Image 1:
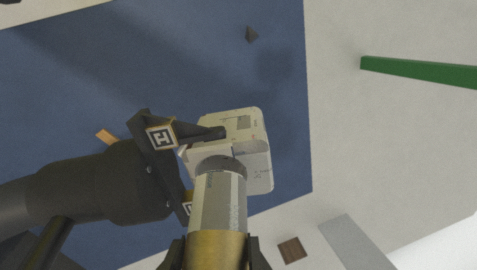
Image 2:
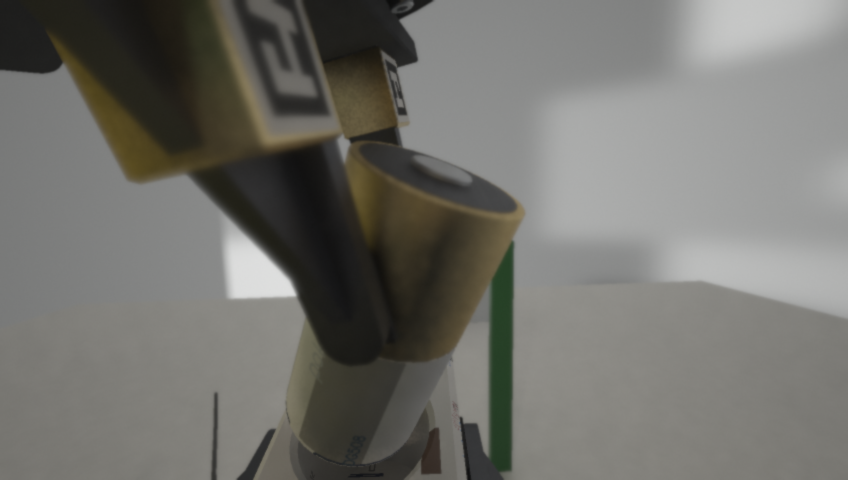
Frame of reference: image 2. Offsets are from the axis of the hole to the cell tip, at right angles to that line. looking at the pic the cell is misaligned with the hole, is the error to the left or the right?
to the left

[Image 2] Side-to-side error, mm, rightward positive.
-1 mm

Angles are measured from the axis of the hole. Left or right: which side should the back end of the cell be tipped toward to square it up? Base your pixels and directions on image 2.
Left

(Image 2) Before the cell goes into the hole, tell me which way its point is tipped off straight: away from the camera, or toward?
Away

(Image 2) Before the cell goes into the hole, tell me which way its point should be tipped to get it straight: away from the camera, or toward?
Toward

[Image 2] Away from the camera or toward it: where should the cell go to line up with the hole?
Toward it

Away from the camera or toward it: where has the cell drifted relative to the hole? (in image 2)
Away from it

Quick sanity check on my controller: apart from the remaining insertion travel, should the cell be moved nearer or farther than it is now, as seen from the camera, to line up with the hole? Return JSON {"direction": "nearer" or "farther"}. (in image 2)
{"direction": "nearer"}
